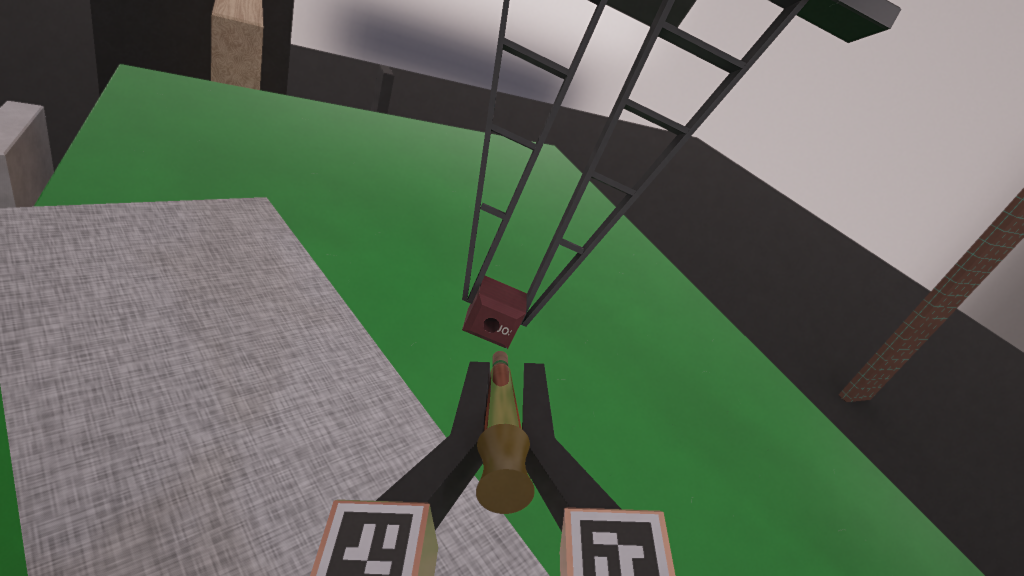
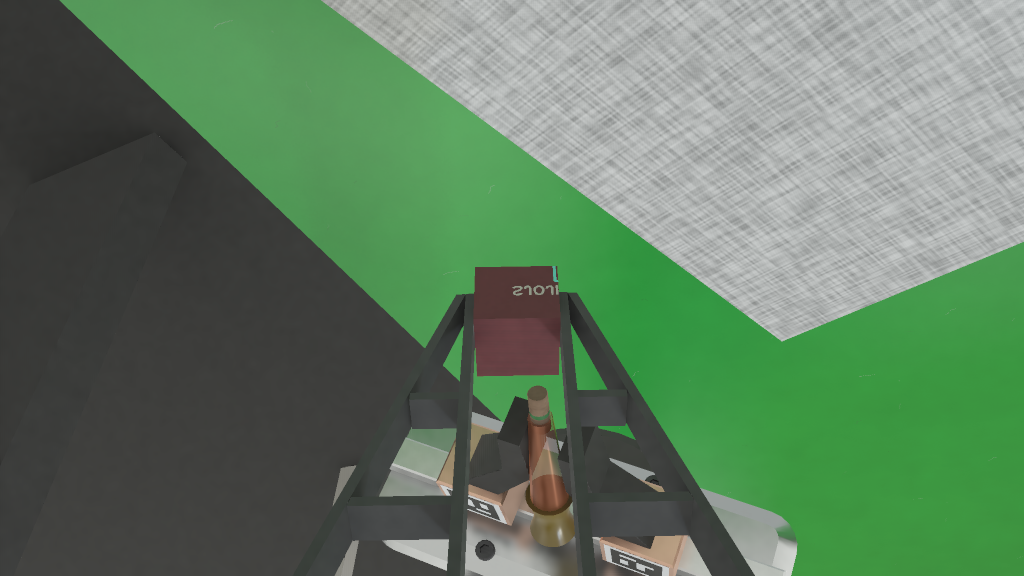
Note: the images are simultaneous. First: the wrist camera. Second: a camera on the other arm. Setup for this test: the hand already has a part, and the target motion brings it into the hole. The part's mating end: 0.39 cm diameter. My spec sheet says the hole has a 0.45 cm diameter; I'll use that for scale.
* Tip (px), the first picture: (500, 357)
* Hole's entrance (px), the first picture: (491, 325)
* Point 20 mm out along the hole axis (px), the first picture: (485, 362)
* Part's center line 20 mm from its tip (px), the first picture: (501, 404)
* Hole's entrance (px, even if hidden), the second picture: (515, 354)
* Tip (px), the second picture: (537, 393)
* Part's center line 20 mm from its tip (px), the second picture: (545, 456)
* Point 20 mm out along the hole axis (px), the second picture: (516, 424)
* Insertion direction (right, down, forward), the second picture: [-0.02, -0.72, -0.69]
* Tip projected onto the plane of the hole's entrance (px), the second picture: (537, 349)
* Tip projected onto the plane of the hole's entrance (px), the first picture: (502, 334)

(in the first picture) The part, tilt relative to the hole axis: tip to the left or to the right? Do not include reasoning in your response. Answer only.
Left

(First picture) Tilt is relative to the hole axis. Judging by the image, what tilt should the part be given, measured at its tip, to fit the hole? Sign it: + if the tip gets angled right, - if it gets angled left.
5°

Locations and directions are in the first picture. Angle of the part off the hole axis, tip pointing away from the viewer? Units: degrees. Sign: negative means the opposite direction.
-1

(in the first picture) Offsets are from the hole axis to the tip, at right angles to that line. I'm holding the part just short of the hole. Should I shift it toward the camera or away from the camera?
I should shift it toward the camera.

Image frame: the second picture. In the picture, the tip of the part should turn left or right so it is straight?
right

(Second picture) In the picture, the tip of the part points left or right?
left
